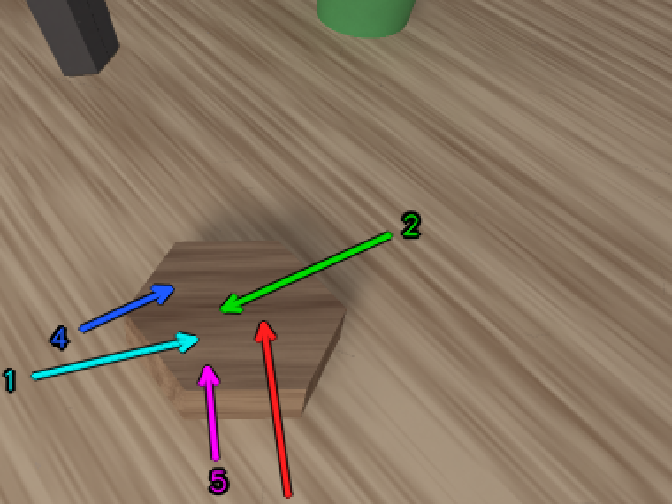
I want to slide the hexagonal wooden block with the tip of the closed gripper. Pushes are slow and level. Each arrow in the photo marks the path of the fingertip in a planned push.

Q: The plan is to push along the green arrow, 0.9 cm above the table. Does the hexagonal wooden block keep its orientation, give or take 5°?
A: No.
